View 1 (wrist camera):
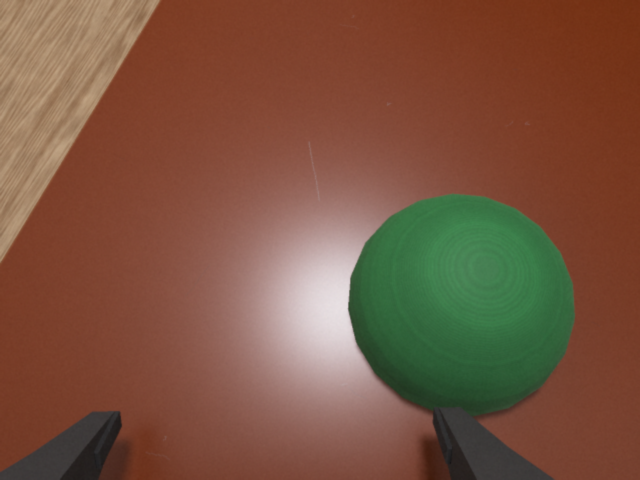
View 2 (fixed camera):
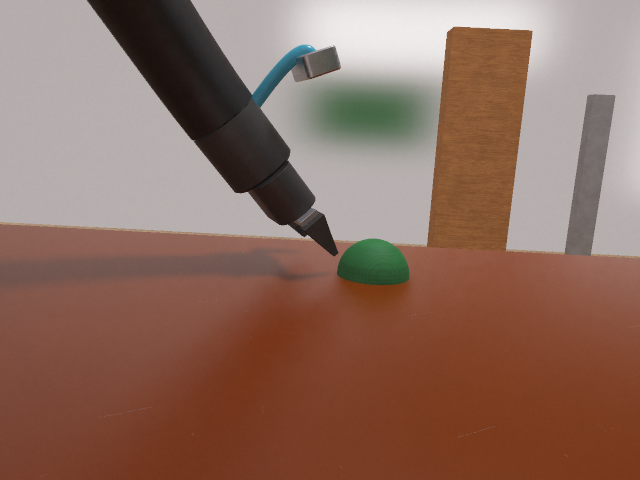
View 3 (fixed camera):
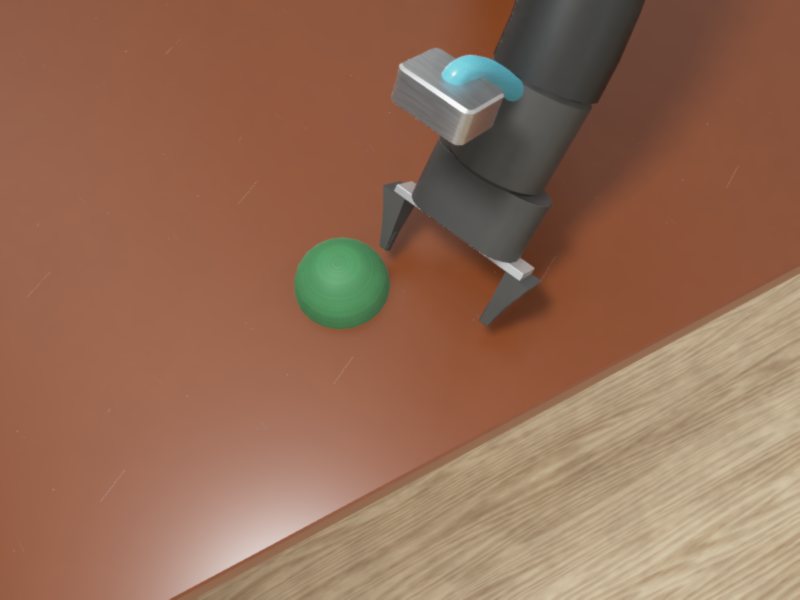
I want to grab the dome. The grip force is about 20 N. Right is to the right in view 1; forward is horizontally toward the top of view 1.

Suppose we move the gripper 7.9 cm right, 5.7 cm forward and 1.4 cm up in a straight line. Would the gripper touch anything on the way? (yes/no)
yes
